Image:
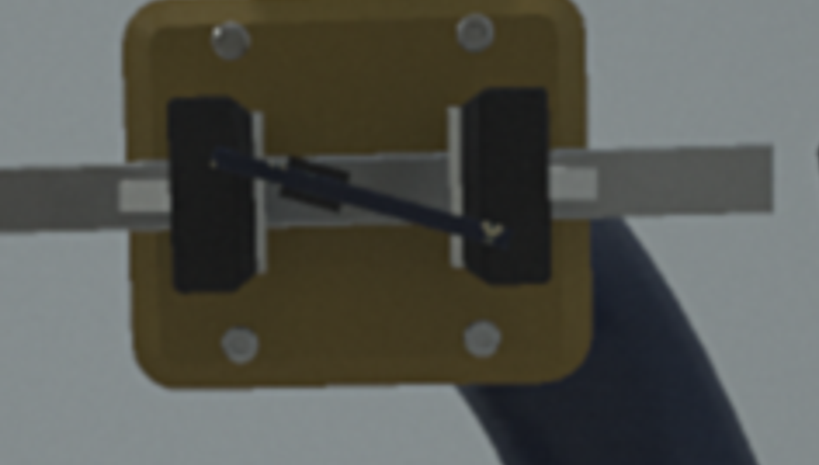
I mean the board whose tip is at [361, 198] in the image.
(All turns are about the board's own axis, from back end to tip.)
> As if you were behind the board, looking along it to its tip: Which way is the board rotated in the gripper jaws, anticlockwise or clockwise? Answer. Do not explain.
Anticlockwise

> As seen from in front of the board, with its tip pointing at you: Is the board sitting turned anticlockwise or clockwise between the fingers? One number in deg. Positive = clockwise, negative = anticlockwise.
17

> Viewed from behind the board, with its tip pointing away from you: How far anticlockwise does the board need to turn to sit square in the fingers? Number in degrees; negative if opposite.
-17
